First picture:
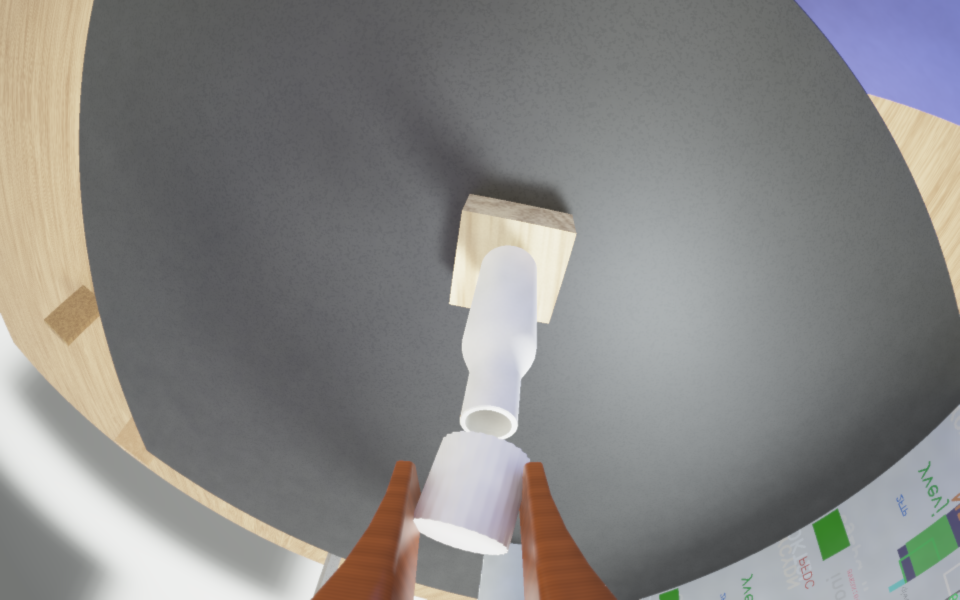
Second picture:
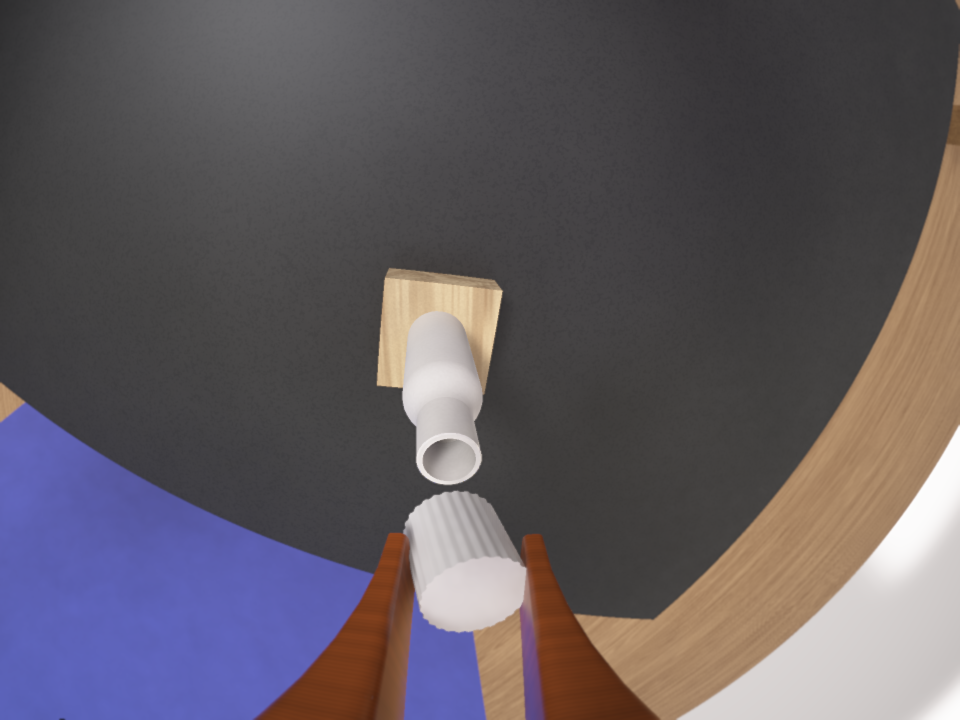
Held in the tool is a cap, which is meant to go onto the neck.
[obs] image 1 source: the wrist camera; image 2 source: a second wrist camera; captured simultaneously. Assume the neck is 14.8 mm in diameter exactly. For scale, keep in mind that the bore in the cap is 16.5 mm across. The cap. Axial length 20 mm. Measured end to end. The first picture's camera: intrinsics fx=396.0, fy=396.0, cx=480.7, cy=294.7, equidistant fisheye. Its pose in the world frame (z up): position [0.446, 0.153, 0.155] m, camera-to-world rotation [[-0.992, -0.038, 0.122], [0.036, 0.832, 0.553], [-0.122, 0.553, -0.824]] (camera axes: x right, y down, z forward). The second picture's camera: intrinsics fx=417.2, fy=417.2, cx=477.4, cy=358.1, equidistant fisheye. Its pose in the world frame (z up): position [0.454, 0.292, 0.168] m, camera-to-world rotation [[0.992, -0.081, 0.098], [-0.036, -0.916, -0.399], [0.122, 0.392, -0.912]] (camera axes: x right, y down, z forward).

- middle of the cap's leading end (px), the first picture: (485, 455)
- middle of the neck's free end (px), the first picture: (488, 424)
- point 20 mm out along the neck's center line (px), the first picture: (478, 492)
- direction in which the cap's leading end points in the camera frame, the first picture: [0.27, -0.63, 0.73]
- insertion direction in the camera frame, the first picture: [0.12, -0.55, 0.82]
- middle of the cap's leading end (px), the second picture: (450, 529)
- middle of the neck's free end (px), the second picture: (449, 460)
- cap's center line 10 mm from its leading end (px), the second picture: (462, 561)
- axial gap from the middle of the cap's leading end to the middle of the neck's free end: 14.4 mm
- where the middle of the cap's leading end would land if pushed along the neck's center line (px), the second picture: (446, 486)
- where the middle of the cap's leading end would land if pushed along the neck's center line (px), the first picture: (492, 406)
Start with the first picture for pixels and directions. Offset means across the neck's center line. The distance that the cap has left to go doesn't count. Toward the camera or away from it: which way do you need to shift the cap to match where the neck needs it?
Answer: Away
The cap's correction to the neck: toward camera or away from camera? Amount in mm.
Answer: Away from camera, 7.6 mm.
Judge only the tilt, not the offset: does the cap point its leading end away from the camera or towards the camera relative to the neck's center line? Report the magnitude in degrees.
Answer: 7 degrees towards
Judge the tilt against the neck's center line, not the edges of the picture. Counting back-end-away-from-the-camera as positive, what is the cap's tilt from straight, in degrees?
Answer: 7 degrees
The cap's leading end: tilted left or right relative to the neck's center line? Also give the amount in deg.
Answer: 8 degrees right
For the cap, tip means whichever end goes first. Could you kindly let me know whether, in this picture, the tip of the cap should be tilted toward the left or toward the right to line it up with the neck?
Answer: The tip should be tilted toward the left.
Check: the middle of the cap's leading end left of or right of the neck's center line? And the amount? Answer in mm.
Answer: 0.4 mm right
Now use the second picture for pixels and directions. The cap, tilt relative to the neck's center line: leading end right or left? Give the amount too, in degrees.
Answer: 9 degrees left
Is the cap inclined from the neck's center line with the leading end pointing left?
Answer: yes
